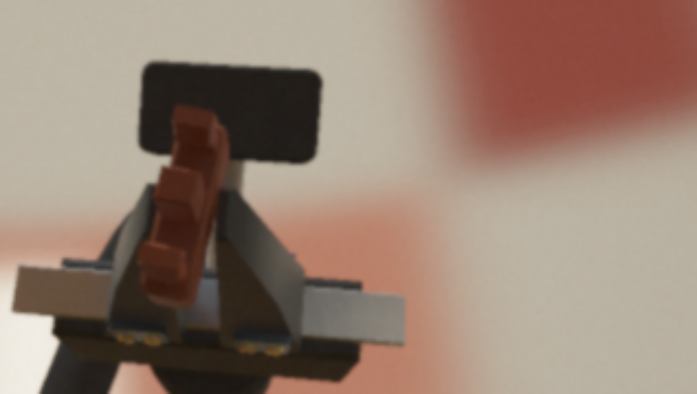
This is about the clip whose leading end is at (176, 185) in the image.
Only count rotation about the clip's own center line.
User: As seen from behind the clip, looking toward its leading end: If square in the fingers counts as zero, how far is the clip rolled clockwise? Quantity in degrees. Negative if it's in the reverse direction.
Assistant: -8.0
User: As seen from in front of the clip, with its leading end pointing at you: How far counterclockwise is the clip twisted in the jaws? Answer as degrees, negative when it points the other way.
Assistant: -8.0
